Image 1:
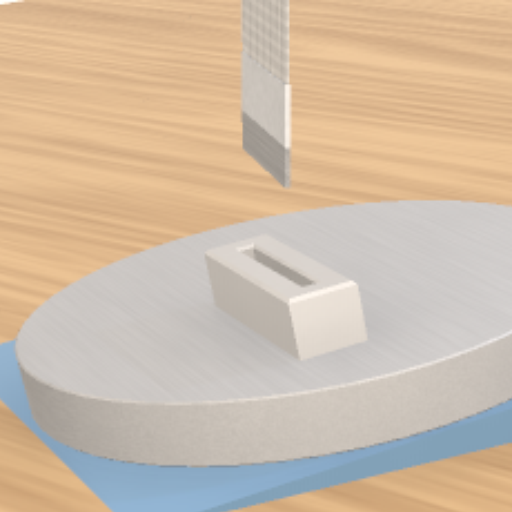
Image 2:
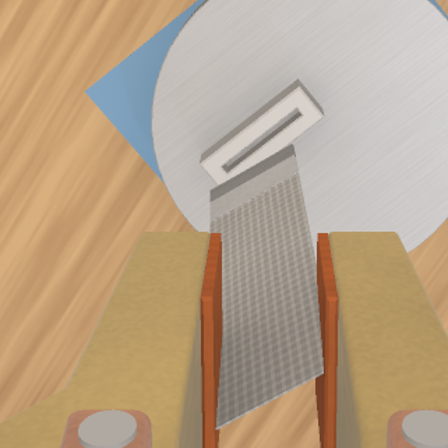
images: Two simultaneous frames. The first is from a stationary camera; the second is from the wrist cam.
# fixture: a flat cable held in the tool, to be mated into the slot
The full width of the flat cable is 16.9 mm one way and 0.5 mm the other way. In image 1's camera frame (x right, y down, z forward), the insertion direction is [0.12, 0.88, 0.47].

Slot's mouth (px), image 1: (277, 264)
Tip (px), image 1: (265, 167)
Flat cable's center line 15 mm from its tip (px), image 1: (264, 15)
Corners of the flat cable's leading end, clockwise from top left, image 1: (242, 148), (247, 148), (289, 187), (284, 187)
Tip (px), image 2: (251, 168)
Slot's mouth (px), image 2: (261, 141)
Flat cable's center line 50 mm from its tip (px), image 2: (270, 374)
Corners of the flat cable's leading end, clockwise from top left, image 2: (210, 189), (291, 144), (292, 146), (212, 191)
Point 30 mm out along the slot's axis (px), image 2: (259, 201)
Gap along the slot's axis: 10.8 mm
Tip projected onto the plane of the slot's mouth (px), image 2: (252, 148)
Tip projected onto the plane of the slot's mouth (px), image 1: (285, 268)

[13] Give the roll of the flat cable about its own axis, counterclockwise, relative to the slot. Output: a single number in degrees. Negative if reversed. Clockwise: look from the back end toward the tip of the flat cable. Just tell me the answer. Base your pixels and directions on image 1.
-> -7.3

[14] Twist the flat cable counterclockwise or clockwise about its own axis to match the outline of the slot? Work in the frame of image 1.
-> Counterclockwise

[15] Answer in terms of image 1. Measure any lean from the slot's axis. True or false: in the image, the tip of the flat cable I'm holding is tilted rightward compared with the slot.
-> False

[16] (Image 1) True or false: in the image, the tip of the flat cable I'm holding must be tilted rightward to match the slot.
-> True

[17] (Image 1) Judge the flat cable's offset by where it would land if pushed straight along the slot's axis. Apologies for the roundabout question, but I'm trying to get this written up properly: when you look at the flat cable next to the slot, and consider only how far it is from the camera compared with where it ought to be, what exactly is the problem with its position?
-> It's too close to the camera

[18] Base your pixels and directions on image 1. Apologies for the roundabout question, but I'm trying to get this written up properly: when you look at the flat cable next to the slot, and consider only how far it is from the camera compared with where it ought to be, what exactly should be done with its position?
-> Move it farther from the camera

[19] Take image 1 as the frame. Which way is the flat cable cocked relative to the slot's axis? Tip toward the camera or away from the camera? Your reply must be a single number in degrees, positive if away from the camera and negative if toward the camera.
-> -0.1

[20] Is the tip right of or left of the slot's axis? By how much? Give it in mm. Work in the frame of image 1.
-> Right, 0.8 mm

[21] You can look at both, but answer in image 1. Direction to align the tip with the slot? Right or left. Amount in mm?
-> Left, 0.8 mm

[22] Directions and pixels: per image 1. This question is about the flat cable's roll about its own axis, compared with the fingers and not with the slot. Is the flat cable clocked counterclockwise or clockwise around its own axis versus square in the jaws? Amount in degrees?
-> Counterclockwise, 31.2 deg

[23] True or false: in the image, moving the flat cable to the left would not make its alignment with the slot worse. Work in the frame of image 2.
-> False
